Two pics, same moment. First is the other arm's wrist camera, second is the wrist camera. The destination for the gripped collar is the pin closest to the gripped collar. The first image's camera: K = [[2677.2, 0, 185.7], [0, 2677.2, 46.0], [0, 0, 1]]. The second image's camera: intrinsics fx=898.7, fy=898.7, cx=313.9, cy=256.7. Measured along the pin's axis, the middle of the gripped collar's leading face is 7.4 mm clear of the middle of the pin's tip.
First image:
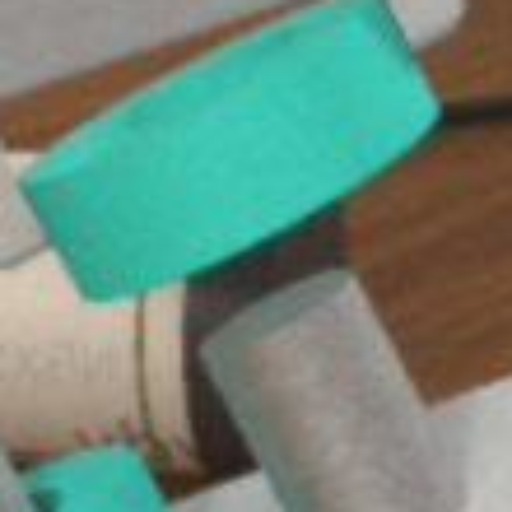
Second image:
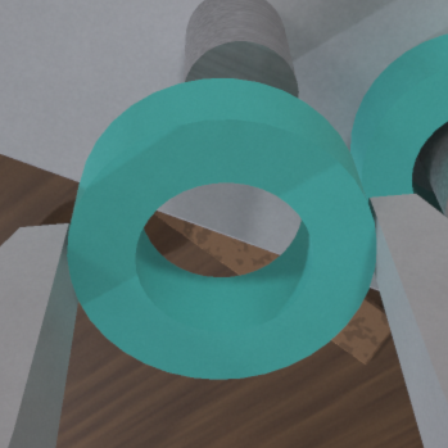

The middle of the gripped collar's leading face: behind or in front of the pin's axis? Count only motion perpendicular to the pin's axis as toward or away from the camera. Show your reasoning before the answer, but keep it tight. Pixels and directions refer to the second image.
The second image: leading end at (222, 210), pin at (241, 97)
The first image: leading end at (259, 202), pin at (275, 311)
Let g be the gap along the axis, d the offset away from the second image's camera, and s the offset to the right in the second image
s ≈ -3.5 mm
In the second image it looks 15.0 mm out along the axis: 0.39 g + 0.92 d + 0.03 s = 15.0
In the first image it looks 9.9 mm out along the axis: 0.98 g + 0.2 d = 9.9
Solving: g = 7.4 mm, d = 13.3 mm
Answer: behind
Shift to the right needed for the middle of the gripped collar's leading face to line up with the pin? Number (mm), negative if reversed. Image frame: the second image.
+3.5
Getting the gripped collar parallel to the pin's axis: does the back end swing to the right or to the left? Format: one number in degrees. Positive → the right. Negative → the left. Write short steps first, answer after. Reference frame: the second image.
Leading end at (222, 210)
10 mm back along its center line: (224, 249)
If it were straight, that would be at (224, 249)
The difference has a component of 0.7 px to the right
At about 7.88 px/mm, that's 0.7 / 7.88 = 0.1 mm
Its back end leans asin(0.1 / 10) = 1° that way, so its leading end points to the left
Answer: -1
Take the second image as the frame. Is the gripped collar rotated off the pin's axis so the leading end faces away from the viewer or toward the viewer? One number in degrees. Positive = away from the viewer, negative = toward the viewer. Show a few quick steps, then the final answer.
If it were straight, the gripped collar would be seen about 30° from end-on
It's seen about 30° from end-on
Its back end leans 30 - 30 = 0°
Answer: 0
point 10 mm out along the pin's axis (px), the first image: (224, 214)
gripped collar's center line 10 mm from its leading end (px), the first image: (210, 110)
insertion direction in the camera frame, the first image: [0.46, 0.88, 0.10]
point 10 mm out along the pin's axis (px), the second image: (244, 128)
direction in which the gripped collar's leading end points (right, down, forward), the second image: [-0.11, -0.54, 0.83]
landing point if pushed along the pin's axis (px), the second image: (221, 184)
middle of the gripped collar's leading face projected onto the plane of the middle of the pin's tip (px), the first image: (294, 269)
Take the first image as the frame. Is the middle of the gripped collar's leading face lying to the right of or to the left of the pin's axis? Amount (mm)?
right, 3.4 mm
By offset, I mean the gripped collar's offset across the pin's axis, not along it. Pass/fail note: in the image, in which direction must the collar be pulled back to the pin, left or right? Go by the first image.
Left
